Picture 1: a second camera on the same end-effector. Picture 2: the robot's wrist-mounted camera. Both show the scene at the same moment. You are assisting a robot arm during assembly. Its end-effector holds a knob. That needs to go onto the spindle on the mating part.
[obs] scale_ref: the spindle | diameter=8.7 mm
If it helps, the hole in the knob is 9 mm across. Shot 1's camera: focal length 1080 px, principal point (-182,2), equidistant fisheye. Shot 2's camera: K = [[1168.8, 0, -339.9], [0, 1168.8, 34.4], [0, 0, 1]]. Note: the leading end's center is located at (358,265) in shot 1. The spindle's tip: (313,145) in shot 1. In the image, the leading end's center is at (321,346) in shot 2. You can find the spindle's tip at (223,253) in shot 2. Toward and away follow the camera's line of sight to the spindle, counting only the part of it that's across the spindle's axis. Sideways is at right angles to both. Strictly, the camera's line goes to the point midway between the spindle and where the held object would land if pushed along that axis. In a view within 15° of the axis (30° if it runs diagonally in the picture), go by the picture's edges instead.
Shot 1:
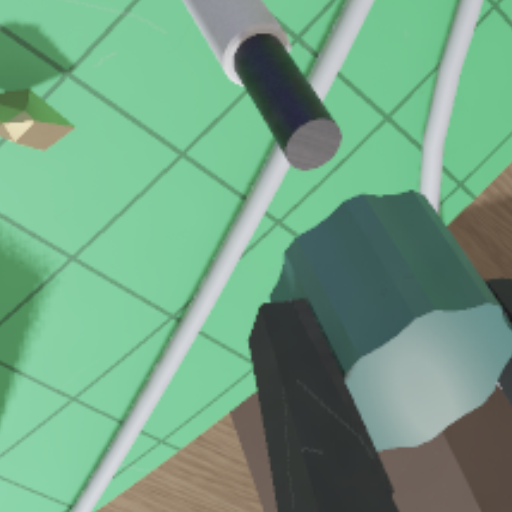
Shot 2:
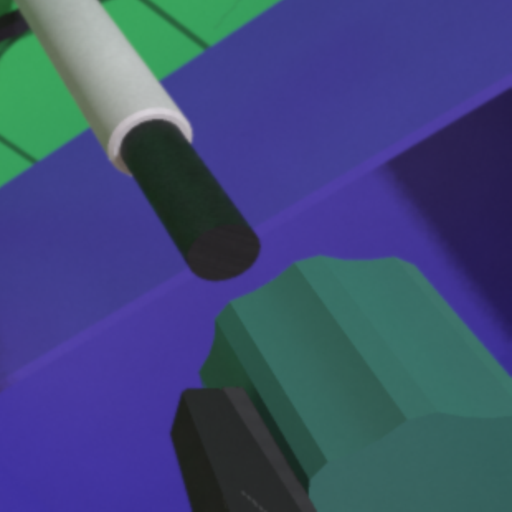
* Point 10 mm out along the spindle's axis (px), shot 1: (340,188)
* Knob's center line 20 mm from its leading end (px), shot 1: (421,378)
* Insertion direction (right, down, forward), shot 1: [0.00, -0.47, 0.88]
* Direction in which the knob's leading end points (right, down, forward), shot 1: [-0.02, -0.47, 0.88]
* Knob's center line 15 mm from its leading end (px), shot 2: (399,459)
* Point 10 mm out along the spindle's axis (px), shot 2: (261,309)
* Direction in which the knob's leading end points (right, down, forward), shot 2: [0.02, -0.47, 0.88]
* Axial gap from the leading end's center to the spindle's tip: 20.5 mm
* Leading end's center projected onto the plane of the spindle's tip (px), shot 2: (235,225)
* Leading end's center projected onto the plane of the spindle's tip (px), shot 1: (303,169)
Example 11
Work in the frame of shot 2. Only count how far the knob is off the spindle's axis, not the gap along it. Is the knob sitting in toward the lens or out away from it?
in
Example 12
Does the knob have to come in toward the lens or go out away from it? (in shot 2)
out
